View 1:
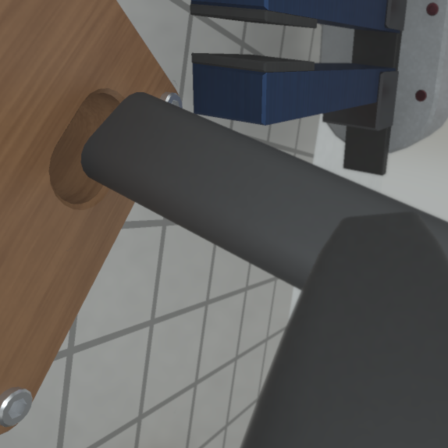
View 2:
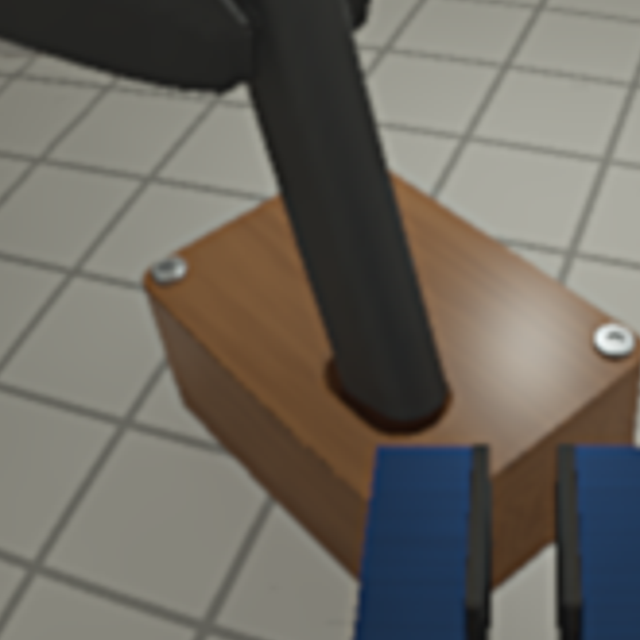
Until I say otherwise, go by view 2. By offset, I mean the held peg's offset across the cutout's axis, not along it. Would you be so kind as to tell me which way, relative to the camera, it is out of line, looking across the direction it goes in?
Toward the camera
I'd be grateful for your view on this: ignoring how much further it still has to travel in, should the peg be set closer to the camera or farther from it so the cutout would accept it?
farther
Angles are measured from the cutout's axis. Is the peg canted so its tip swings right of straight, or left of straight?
Right
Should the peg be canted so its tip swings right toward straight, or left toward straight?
Left
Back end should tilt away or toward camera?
toward
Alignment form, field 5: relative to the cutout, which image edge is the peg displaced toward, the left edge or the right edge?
Right edge
